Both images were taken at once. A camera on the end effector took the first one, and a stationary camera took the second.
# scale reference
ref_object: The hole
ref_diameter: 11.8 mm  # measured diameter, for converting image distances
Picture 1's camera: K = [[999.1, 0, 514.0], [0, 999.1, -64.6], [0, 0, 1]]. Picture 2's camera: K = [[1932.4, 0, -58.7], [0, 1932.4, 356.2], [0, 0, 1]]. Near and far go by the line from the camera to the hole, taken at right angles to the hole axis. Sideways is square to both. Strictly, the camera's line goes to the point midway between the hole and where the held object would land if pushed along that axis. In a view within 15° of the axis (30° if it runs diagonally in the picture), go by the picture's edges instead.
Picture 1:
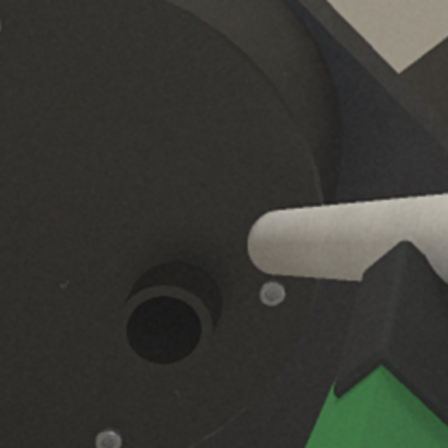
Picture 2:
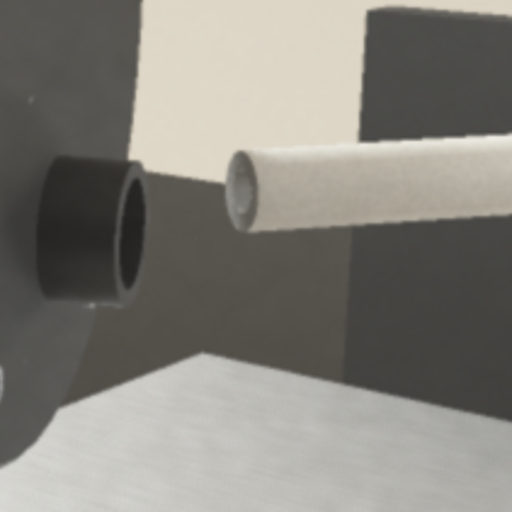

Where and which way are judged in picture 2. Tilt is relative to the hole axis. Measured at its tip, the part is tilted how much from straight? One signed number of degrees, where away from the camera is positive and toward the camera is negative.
-33°
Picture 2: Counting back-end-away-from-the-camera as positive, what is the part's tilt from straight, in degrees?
33 degrees
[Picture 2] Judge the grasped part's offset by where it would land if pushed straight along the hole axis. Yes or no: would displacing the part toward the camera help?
Yes
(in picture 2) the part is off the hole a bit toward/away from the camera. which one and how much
away, 26 mm
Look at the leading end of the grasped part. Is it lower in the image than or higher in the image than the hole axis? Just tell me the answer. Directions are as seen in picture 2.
Higher
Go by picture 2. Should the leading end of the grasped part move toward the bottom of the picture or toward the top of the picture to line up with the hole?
Down
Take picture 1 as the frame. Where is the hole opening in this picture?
[164, 330]
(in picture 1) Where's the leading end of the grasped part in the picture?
[278, 242]
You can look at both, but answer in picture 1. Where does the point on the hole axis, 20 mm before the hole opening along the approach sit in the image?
[130, 405]
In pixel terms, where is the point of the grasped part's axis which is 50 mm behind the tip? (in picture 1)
[409, 240]
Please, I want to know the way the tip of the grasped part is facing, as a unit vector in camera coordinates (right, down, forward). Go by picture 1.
[-0.49, 0.26, 0.83]
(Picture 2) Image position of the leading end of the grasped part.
[241, 191]
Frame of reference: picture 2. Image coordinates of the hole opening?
[132, 234]
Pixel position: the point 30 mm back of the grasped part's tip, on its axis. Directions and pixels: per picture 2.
[474, 176]
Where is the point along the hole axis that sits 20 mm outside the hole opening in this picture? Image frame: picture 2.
[325, 248]
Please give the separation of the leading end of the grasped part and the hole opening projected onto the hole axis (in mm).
7 mm
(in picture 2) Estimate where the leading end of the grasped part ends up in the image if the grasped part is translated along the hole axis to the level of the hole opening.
[183, 187]
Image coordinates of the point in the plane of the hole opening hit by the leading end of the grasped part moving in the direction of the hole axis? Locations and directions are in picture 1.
[283, 223]
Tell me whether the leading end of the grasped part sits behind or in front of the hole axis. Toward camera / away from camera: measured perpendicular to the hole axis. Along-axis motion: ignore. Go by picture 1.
In front
